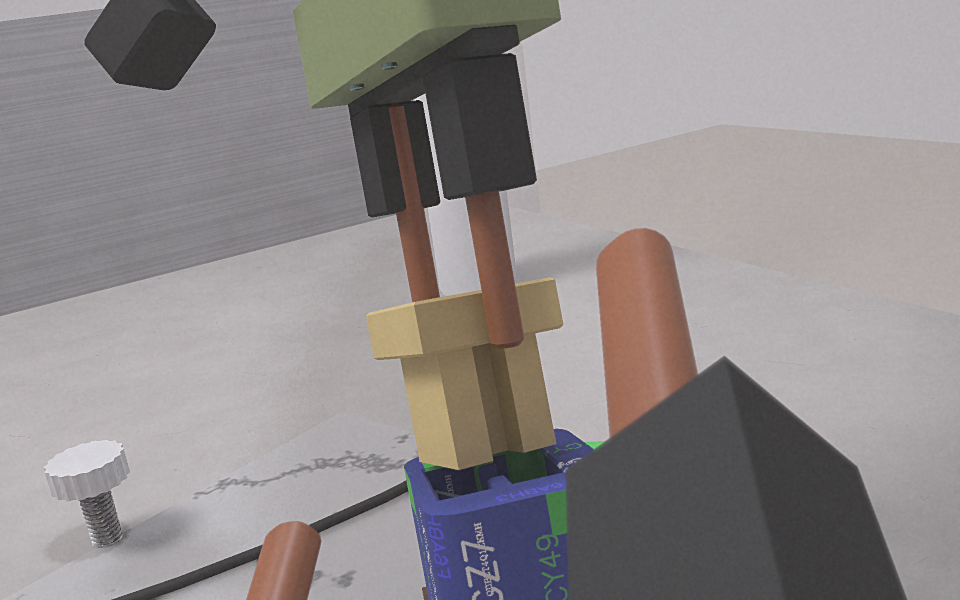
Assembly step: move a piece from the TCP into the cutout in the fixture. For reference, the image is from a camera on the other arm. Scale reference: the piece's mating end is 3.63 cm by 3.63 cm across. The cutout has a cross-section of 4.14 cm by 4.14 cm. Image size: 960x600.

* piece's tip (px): [486, 453]
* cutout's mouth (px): [491, 470]
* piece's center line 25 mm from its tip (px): [472, 382]
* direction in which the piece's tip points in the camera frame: [0.19, 0.98, -0.01]
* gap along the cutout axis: 4 mm
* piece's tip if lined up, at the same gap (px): [489, 458]
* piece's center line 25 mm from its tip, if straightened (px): [473, 382]
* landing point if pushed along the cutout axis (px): [488, 464]

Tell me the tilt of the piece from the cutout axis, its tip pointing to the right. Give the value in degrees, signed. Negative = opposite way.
1

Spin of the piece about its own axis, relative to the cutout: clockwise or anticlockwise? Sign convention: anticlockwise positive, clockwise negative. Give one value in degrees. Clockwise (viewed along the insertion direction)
15

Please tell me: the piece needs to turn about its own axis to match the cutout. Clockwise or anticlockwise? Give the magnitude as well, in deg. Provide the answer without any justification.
15 degrees clockwise

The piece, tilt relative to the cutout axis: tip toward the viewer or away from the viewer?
toward

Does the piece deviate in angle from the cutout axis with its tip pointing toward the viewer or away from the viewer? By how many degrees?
5 degrees toward

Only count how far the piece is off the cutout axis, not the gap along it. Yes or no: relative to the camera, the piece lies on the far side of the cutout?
Yes
